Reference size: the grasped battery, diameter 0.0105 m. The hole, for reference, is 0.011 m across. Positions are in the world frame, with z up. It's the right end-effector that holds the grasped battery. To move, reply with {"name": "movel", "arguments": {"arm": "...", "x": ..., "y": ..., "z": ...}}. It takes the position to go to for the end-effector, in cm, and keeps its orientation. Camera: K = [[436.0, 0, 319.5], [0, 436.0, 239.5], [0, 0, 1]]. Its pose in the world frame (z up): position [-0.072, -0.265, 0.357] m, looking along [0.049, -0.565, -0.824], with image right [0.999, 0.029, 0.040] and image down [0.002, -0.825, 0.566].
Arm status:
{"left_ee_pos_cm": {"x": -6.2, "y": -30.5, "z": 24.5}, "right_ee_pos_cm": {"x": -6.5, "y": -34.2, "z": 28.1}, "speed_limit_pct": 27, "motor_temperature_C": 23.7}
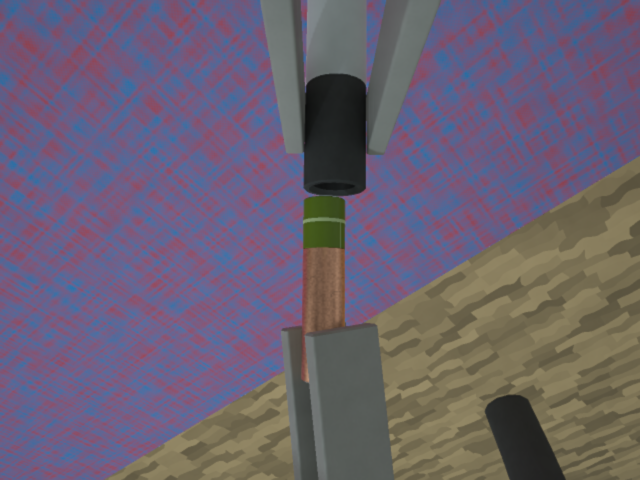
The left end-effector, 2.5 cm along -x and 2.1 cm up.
{"name": "movel", "arguments": {"arm": "left", "x": -8.7, "y": -30.5, "z": 26.6}}
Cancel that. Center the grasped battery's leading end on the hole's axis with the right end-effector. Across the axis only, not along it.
{"name": "movel", "arguments": {"arm": "right", "x": -6.2, "y": -34.4, "z": 27.9}}
